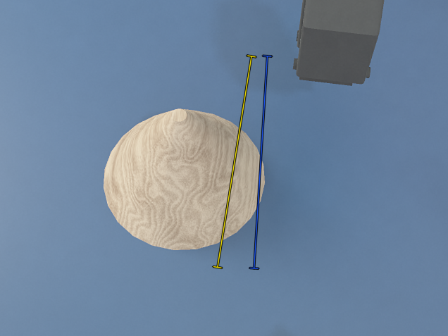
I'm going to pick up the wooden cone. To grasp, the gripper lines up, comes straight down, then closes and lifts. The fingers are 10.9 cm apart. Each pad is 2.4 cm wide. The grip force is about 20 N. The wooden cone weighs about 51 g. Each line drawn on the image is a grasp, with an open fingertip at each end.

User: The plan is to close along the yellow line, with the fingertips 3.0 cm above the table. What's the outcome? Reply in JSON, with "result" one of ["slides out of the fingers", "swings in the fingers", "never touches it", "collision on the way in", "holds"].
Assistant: {"result": "slides out of the fingers"}
